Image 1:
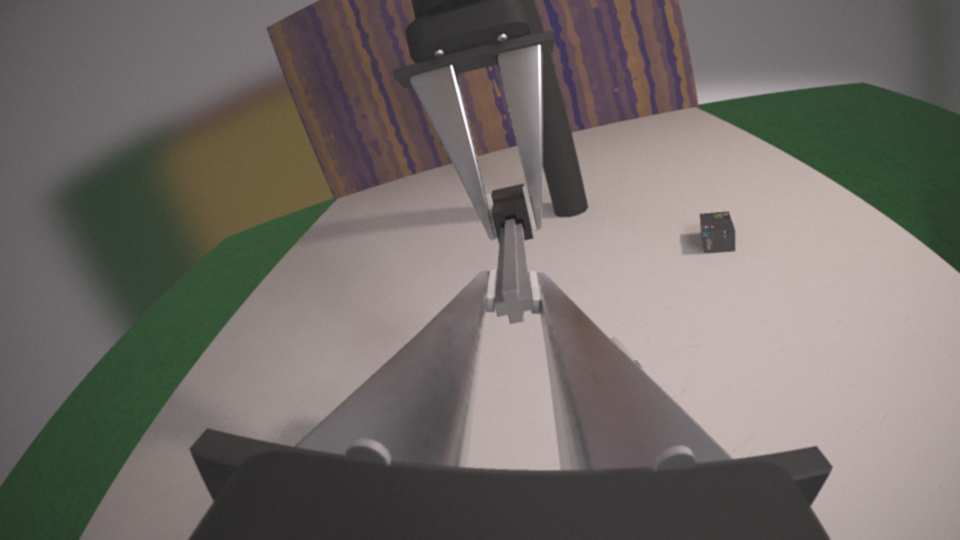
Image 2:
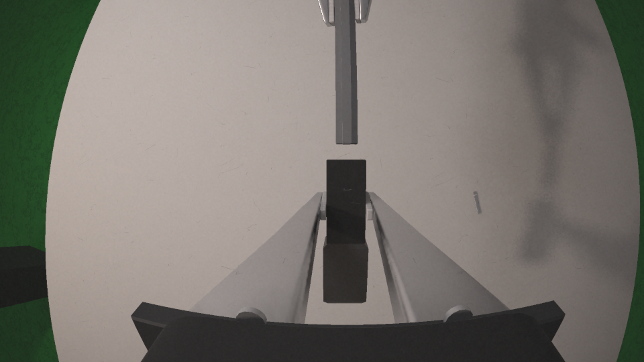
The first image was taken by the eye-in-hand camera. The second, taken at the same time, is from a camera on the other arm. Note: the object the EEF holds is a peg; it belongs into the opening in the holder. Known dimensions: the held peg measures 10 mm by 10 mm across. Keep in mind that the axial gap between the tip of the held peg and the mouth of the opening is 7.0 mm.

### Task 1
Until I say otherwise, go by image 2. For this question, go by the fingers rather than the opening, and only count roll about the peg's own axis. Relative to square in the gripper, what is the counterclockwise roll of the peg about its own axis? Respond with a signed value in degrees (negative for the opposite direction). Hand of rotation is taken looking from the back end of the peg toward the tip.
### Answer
14
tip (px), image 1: (512,229)
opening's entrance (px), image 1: (512,225)
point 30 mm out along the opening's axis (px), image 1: (513,242)
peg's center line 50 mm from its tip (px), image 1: (512,262)
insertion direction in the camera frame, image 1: [0.06, -0.32, 0.94]
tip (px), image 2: (346,144)
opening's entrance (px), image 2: (345,159)
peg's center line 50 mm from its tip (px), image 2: (345,43)
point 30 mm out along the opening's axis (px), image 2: (345,95)
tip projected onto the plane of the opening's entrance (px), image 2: (346,159)
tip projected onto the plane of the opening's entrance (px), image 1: (511,226)
